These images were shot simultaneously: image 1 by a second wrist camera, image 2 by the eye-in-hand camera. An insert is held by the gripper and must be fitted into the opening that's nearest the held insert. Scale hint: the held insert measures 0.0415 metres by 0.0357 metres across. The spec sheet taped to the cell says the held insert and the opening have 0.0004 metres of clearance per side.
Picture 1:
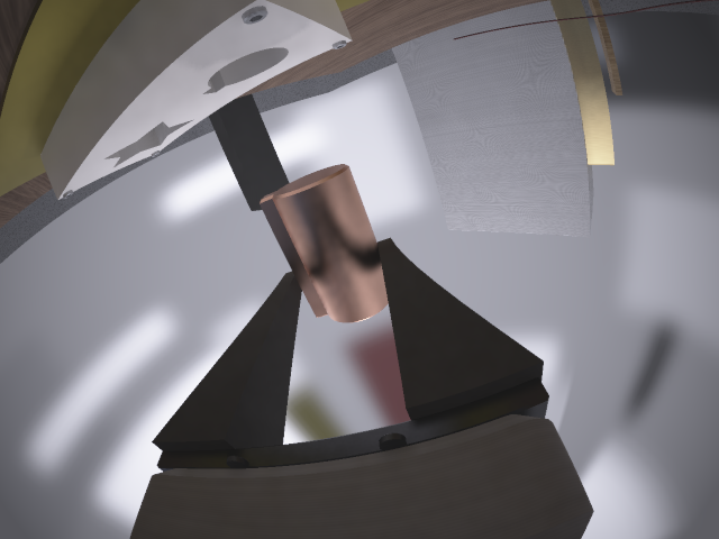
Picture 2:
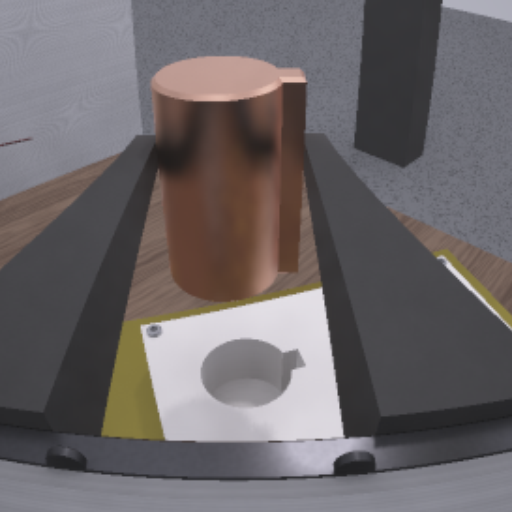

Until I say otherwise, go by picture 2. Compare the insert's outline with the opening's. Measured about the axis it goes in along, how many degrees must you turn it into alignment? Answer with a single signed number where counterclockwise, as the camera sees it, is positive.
+17 degrees
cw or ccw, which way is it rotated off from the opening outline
cw
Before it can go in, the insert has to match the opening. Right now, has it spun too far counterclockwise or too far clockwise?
clockwise
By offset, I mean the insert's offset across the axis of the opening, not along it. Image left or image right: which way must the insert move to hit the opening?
Image right
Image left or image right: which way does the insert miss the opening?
Image left
